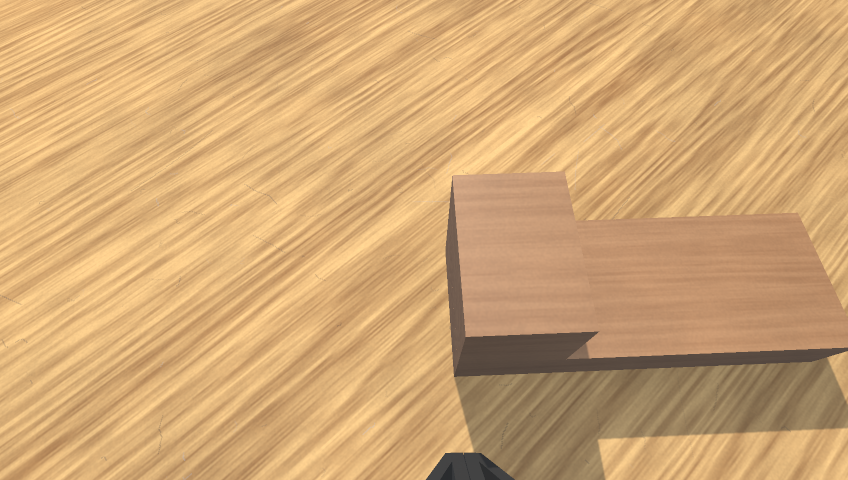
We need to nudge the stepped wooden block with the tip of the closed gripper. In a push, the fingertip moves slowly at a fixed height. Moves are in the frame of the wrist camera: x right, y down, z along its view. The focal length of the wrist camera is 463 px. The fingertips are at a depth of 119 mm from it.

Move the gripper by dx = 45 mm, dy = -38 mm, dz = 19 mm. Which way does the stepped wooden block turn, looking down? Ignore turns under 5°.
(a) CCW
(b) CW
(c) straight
c

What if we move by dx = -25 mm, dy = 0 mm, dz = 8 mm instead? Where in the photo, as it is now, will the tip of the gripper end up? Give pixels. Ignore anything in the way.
[370, 452]

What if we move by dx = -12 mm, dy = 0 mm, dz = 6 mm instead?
[415, 454]
